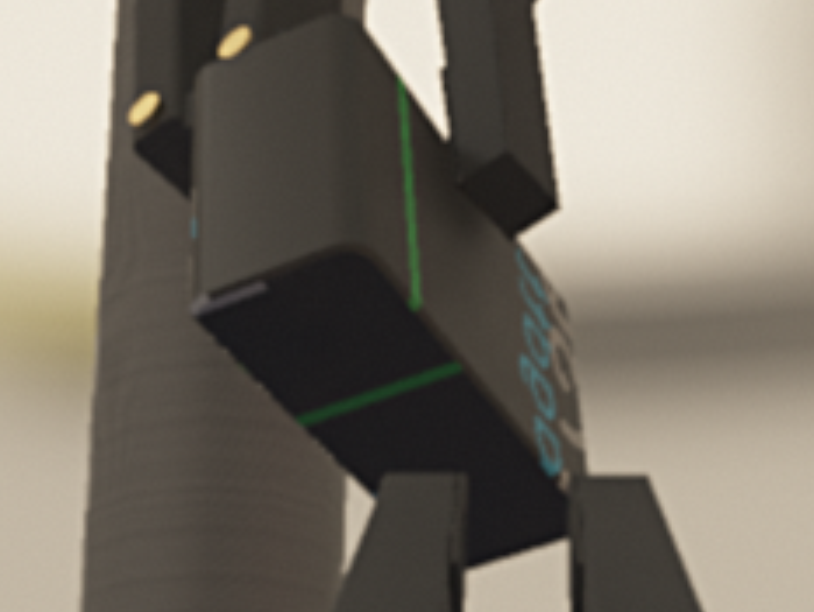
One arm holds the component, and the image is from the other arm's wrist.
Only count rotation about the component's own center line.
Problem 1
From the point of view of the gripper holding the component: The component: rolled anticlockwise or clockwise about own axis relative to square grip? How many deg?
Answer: 10° anticlockwise

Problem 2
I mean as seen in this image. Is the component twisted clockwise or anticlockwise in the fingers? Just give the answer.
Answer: Clockwise
